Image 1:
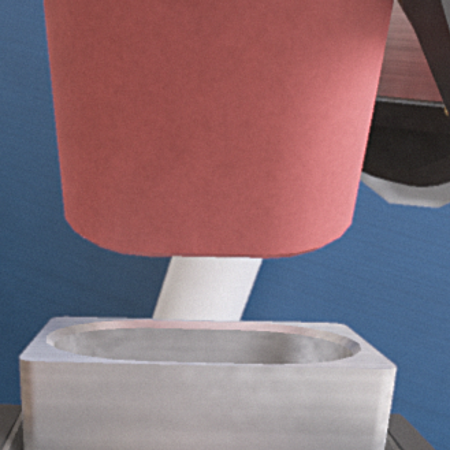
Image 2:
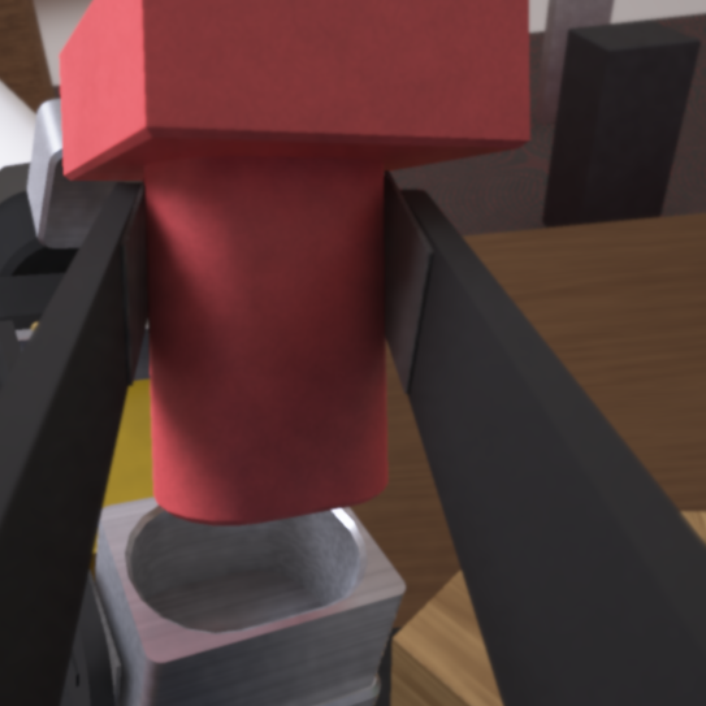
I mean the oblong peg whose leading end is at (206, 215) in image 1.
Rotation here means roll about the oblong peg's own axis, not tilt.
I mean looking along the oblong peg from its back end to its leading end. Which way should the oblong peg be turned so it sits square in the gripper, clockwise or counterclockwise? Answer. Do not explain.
Clockwise

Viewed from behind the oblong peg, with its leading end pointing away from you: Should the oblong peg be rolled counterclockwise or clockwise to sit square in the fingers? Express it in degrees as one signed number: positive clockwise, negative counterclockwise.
23

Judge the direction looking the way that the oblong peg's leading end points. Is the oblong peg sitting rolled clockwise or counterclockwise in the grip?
Counterclockwise

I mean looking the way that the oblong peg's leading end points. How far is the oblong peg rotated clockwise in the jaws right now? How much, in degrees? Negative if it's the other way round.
-23
